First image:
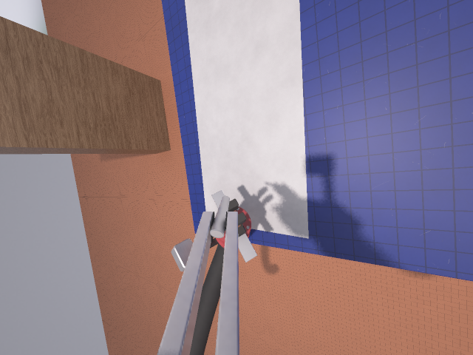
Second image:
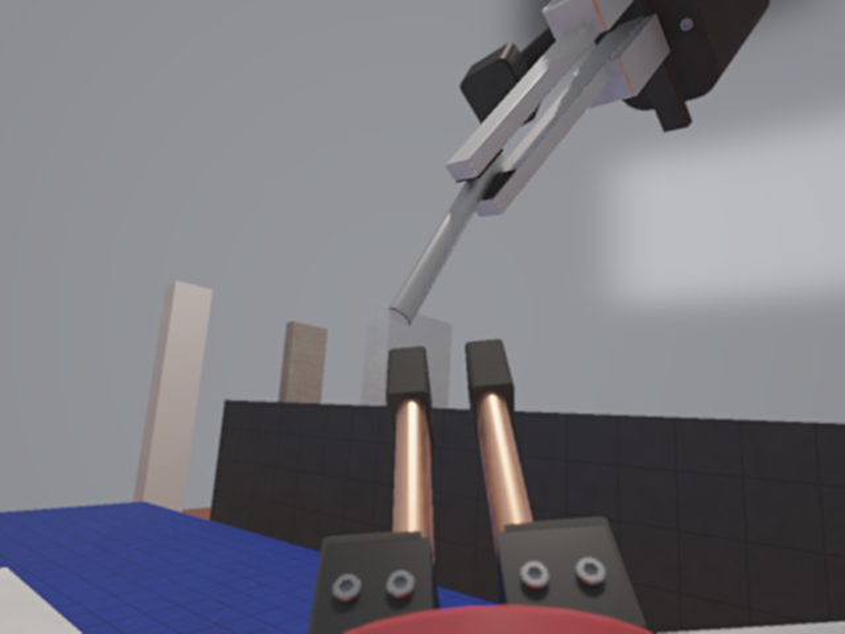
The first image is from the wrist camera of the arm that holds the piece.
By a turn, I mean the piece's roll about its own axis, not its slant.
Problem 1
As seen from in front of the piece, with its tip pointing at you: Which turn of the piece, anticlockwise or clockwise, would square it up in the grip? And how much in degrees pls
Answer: Clockwise, 15°
